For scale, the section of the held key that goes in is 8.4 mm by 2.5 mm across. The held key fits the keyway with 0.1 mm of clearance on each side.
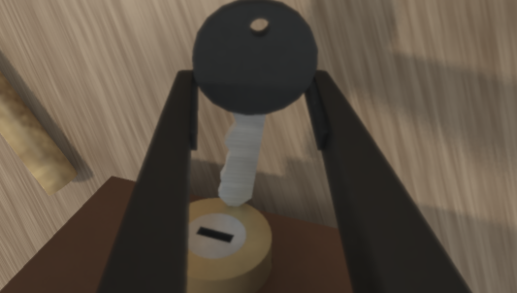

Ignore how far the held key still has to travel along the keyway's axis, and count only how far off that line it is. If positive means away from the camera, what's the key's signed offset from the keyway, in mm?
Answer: +10.5 mm

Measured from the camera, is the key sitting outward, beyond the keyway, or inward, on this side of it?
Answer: Outward

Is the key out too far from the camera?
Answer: Yes

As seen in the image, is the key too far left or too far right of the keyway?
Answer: Too far right

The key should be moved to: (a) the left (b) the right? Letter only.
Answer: a

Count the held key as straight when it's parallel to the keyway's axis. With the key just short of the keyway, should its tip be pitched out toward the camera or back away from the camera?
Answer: Out toward the camera

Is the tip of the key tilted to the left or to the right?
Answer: The tip is tilted to the left.

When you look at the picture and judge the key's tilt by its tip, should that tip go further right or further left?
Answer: The tip should go further right.

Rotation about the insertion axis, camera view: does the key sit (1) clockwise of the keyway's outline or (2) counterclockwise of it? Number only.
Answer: 2

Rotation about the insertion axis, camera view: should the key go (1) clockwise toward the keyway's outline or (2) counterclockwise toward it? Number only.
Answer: 1

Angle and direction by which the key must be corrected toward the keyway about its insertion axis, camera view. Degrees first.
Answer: 23° clockwise
